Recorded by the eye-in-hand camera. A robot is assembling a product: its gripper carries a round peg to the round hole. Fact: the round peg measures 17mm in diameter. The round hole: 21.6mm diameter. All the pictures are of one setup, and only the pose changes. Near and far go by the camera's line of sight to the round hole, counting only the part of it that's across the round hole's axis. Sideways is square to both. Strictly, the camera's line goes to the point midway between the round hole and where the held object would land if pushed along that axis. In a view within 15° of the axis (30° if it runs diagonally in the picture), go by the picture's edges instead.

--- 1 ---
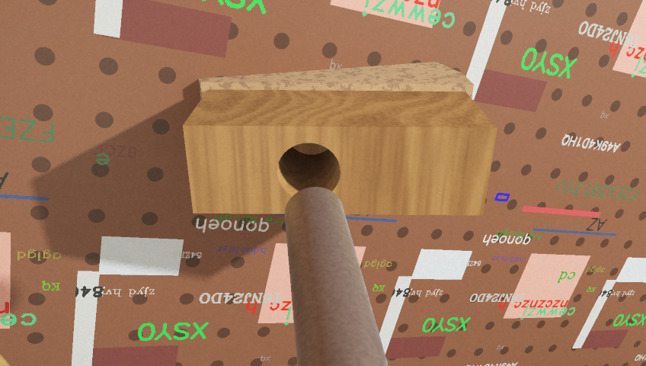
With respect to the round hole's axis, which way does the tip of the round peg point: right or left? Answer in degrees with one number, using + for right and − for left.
-6

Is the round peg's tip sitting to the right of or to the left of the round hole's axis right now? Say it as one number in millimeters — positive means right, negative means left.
2.0

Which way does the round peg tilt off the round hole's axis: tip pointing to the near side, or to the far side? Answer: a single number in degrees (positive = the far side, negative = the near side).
-1

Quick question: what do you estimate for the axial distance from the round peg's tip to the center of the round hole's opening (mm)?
27.9

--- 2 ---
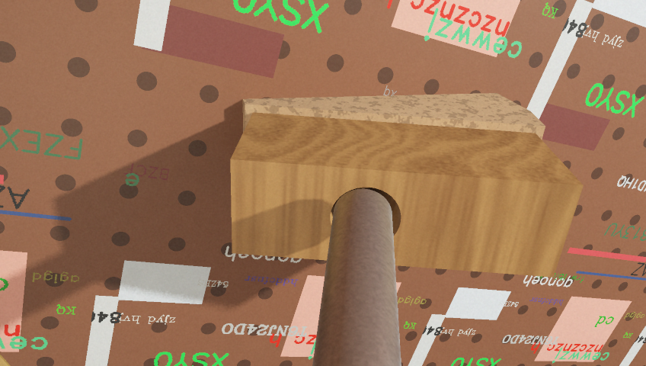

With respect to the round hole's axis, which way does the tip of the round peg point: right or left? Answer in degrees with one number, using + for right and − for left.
3

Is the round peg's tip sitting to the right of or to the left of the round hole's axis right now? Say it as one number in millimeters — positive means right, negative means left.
-0.7

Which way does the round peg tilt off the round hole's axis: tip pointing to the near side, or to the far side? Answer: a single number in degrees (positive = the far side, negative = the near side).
0

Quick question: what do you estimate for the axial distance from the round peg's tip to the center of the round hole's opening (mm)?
4.7

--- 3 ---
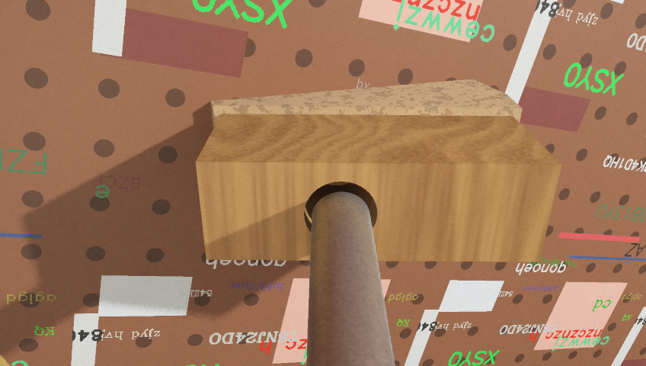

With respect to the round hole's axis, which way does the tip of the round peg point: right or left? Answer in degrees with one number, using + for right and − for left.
0

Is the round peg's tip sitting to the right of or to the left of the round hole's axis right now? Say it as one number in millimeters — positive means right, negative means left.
0.0

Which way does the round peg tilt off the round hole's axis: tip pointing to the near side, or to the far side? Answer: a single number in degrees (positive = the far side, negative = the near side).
0

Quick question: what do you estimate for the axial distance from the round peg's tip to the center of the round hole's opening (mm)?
0.4

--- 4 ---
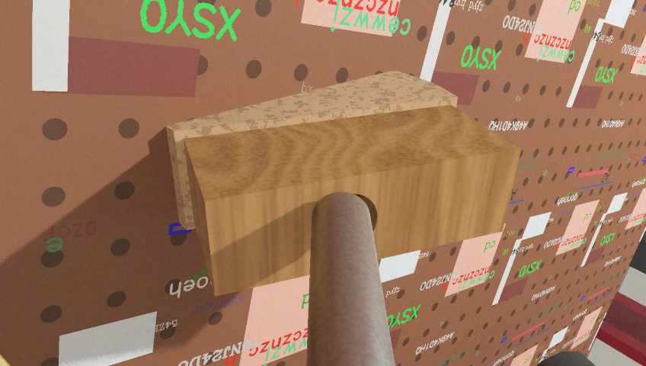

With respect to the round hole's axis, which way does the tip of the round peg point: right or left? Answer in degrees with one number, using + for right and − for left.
16

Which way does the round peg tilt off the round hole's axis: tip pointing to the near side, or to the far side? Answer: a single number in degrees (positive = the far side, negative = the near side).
14

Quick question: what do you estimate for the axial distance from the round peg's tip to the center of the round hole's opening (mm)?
2.6

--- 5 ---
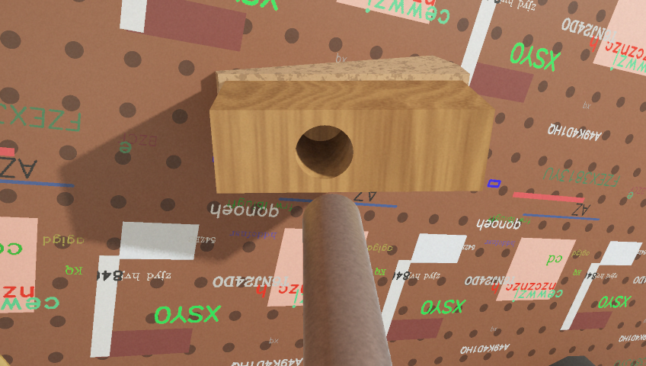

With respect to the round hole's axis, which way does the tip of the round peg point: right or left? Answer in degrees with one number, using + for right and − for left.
0

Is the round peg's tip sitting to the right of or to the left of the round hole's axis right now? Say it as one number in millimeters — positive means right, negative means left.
0.0

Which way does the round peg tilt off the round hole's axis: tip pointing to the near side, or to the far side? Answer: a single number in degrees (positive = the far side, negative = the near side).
0

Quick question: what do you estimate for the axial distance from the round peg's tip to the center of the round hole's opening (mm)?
45.2

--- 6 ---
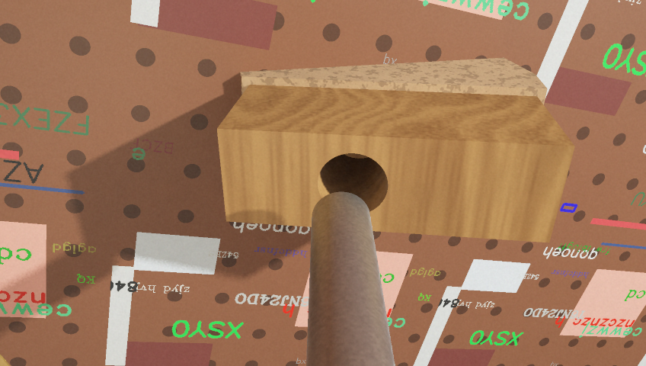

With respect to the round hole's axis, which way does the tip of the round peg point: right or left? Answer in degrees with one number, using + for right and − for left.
-6

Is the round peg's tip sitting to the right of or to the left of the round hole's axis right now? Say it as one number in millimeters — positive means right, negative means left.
-2.3

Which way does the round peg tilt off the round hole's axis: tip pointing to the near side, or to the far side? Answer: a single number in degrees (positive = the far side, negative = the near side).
3

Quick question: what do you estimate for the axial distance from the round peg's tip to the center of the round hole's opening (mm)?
10.3

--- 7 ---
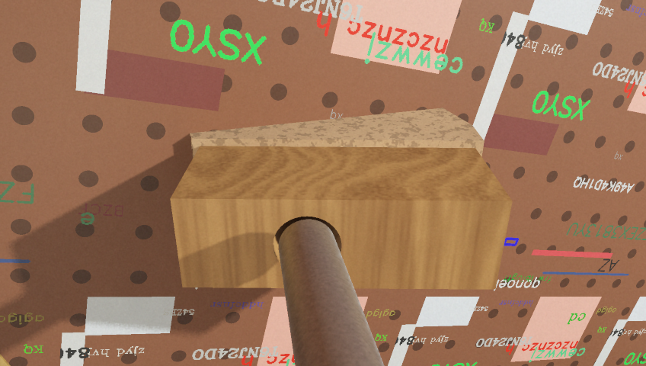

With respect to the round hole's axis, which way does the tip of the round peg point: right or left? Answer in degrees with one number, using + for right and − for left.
-8

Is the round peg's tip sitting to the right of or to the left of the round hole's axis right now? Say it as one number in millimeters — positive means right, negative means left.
-0.3

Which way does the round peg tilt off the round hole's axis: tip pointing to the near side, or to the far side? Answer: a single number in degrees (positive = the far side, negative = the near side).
7

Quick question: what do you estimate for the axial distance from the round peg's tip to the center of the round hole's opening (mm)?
6.3

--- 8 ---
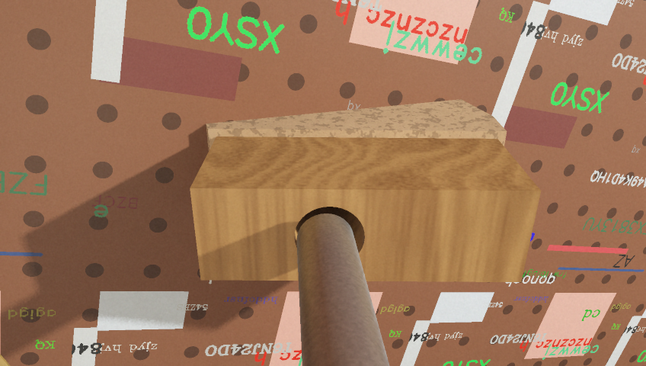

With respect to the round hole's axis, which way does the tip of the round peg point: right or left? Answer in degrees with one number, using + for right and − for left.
-4

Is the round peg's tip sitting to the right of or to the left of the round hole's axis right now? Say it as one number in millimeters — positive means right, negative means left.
-1.4

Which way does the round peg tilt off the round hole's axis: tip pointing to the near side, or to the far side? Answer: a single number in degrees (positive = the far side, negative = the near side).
5

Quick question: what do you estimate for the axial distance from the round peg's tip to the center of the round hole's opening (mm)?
3.3
